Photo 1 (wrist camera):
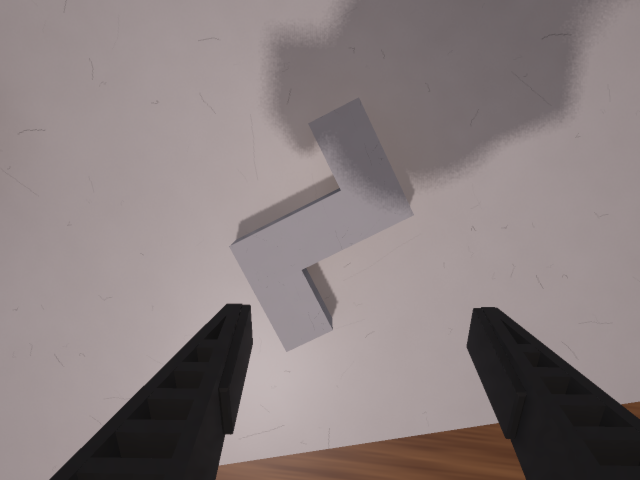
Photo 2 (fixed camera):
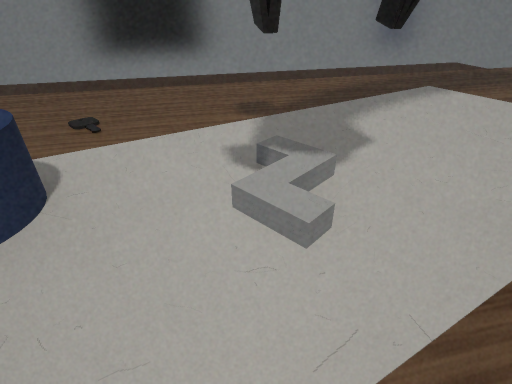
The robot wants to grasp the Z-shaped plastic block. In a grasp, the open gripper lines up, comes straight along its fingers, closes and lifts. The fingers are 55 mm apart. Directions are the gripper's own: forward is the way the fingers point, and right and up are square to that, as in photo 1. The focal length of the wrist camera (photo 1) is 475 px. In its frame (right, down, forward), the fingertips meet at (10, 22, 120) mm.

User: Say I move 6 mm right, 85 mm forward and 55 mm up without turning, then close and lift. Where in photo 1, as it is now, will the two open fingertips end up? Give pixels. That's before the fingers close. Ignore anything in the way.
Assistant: (292, 64) and (442, 65)

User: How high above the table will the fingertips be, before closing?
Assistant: 21 mm

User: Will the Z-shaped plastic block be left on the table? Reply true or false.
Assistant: true
